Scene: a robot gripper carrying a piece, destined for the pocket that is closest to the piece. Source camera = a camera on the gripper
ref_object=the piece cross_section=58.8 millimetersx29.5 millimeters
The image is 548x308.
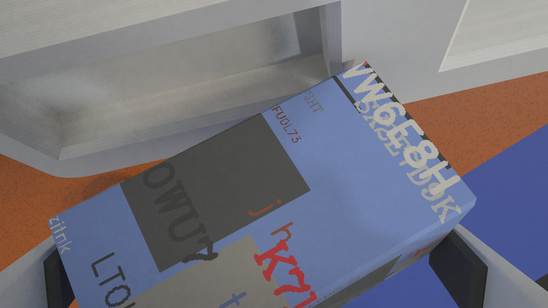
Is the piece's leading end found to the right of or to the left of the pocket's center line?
right

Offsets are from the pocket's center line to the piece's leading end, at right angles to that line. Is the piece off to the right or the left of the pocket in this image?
The right

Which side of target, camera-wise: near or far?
Far.

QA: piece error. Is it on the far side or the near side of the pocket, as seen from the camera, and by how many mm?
Far side, 8 mm

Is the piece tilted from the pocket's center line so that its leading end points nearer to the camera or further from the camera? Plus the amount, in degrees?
further, 10.3 deg

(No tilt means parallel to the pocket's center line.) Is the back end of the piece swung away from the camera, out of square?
No

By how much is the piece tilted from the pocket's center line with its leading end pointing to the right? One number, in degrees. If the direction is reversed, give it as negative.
-17.7

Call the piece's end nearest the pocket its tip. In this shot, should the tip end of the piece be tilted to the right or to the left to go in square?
It should be tilted to the right.

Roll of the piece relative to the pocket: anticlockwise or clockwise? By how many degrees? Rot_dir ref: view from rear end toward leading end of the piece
clockwise, 8.5 deg

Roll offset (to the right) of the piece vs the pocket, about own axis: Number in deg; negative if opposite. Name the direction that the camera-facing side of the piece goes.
8.5
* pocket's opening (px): (170, 97)
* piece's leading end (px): (226, 169)
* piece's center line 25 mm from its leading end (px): (291, 283)
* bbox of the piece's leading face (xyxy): [52, 62, 360, 260]
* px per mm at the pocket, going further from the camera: 2.4
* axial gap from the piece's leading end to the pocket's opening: 13 mm
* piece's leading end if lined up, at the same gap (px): (179, 163)
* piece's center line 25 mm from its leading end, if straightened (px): (248, 302)
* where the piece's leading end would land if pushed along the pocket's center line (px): (216, 108)
